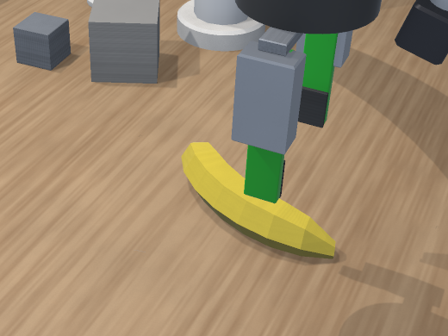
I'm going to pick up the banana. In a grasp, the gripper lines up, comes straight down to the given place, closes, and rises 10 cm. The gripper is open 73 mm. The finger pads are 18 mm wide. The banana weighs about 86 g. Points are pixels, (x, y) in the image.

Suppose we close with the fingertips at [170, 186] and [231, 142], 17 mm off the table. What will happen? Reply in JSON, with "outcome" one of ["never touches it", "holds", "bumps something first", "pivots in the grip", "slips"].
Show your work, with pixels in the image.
Way in: clear.
The fingers overlap it by 12 mm from their tips.
They meet a corner or a slope.
That's too steep for friction to hold.
Answer: {"outcome": "slips"}
